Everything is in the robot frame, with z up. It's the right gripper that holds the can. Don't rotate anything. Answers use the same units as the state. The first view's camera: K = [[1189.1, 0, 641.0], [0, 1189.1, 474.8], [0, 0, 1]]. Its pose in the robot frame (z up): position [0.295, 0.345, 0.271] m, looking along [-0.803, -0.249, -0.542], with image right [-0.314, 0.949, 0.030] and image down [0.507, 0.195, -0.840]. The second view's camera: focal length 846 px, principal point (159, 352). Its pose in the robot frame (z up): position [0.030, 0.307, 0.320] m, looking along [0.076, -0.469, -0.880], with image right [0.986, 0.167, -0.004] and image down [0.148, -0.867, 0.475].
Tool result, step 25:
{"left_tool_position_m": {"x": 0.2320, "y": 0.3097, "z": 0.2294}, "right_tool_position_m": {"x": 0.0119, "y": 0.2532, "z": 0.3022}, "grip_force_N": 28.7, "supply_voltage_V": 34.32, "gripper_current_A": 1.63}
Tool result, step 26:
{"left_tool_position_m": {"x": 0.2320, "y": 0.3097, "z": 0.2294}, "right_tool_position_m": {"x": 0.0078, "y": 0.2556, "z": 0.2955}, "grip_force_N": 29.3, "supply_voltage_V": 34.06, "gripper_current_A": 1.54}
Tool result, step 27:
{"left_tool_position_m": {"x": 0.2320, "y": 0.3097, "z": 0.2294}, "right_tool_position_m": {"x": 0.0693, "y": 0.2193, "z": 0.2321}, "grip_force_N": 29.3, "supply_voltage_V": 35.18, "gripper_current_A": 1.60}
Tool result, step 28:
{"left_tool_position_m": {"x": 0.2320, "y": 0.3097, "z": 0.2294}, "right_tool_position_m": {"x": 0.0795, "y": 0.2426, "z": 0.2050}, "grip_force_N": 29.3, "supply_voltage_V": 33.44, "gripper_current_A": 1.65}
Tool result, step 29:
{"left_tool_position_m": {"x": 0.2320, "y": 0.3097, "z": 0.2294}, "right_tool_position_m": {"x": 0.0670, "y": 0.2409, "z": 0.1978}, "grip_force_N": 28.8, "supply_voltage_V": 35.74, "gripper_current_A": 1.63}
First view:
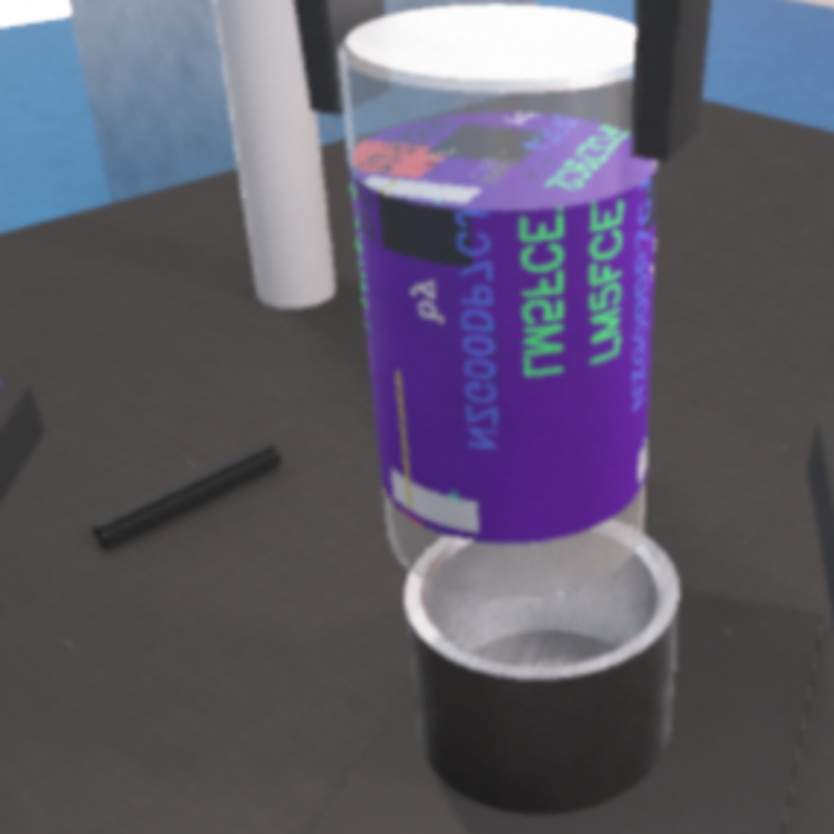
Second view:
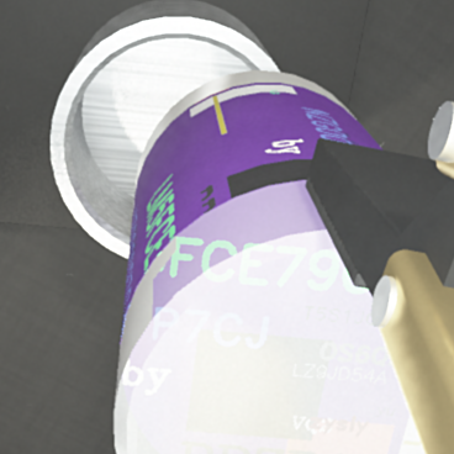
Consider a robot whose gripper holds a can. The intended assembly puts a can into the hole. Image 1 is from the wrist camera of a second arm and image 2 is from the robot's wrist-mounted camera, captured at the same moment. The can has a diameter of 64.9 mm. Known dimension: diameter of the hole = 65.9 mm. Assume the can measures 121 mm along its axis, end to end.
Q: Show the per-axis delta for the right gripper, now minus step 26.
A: {"x": 0.0592, "y": -0.0147, "z": -0.0977}

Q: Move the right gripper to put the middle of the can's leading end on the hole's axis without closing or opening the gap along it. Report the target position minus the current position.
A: {"x": -0.0208, "y": -0.0018, "z": 0.0000}

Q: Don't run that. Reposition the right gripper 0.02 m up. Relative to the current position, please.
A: {"x": 0.0000, "y": 0.0000, "z": 0.0200}

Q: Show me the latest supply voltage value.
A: 35.74 V
